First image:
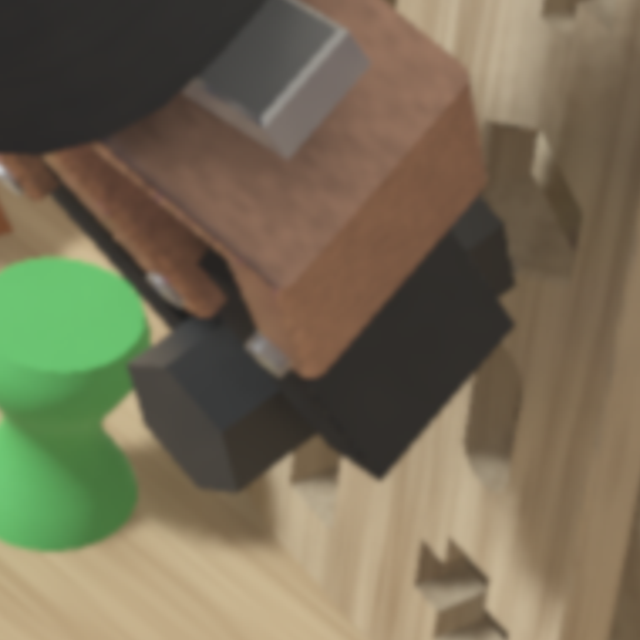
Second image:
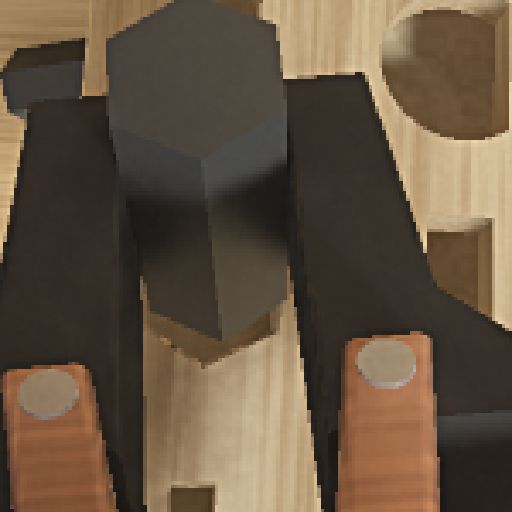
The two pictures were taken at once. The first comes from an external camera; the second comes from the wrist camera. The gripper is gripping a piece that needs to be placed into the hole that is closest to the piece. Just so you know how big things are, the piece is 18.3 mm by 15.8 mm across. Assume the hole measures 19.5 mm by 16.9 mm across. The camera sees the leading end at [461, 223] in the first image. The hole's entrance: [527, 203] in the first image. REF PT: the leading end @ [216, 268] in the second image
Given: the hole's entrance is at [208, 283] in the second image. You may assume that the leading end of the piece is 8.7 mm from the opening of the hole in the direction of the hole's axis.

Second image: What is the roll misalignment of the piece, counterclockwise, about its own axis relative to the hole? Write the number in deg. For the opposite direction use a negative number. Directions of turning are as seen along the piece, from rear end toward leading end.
8
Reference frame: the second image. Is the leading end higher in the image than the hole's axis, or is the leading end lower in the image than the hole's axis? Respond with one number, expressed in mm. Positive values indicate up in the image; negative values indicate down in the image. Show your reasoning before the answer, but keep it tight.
Leading end at [216, 268], hole at [208, 283]
Gap along the axis ≈ 8.7 mm
Pushed straight in, it lands at [211, 285]
Its miss has a component of 2.4 px down in the image
Scale that way ≈ 8.07 px/mm
Offset = 2.4 / 8.07 = 0.3 mm
=> -0.3
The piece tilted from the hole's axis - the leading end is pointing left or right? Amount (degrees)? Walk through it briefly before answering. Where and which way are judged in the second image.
Leading end at [216, 268]
30 mm back along its center line: [201, 131]
If it were straight, that would be at [239, 195]
The difference has a component of 37.7 px left
At about 10.45 px/mm, that's 37.7 / 10.45 = 3.6 mm
Its rear end leans asin(3.6 / 30) = 7° that way, so its leading end points right
=> Right, 7°
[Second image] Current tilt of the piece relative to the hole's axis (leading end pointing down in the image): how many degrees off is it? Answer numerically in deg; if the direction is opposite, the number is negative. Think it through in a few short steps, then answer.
Leading end at [216, 268]
30 mm back along its center line: [201, 131]
If it were straight, that would be at [239, 195]
The difference has a component of 65.4 px up in the image
At about 9.97 px/mm, that's 65.4 / 9.97 = 6.6 mm
Its rear end leans asin(6.6 / 30) = 13° that way, so its leading end points down in the image
=> 13
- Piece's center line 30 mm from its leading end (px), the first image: [253, 376]
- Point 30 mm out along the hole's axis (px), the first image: [300, 289]
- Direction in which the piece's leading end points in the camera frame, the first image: [0.75, -0.55, 0.37]
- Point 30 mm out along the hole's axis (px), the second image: [227, 216]
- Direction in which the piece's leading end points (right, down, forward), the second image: [0.03, 0.50, 0.87]
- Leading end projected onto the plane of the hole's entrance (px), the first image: [525, 199]
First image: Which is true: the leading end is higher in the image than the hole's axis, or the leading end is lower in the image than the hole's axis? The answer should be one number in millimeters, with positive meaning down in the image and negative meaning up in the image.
-0.5
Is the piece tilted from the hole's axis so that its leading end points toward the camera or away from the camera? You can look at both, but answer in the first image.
Toward
